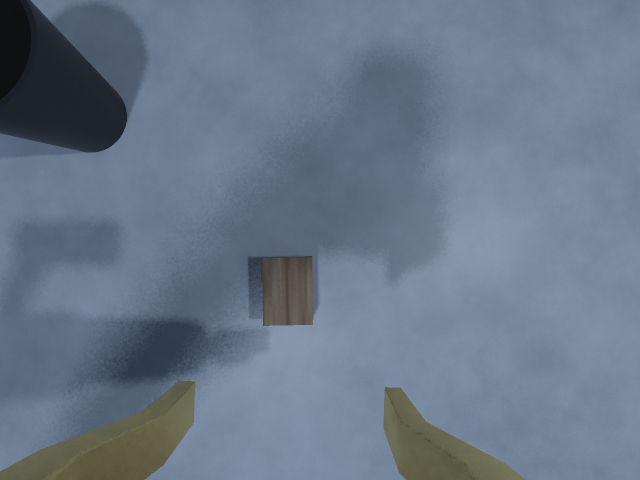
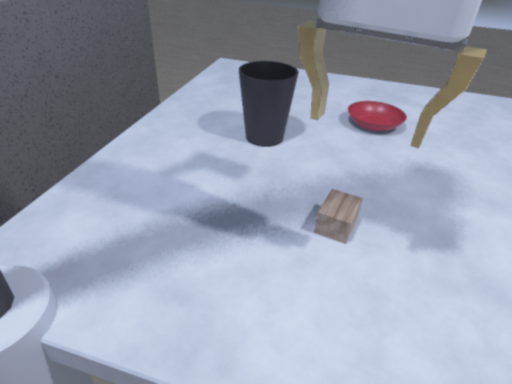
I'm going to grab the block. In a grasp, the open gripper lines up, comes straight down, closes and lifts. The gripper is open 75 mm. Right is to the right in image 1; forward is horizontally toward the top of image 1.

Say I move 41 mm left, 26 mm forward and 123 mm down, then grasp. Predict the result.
A finger hits the block on the way in.

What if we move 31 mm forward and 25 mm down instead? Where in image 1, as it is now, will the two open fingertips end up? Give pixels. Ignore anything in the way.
[214, 312] and [373, 317]

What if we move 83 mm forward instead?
[196, 193] and [383, 199]

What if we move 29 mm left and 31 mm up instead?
[62, 448] and [306, 455]

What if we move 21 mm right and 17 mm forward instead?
[247, 360] and [436, 366]

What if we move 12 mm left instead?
[164, 402] and [354, 408]

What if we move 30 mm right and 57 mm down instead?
[284, 356] and [418, 360]

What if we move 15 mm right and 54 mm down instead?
[257, 358] and [392, 362]
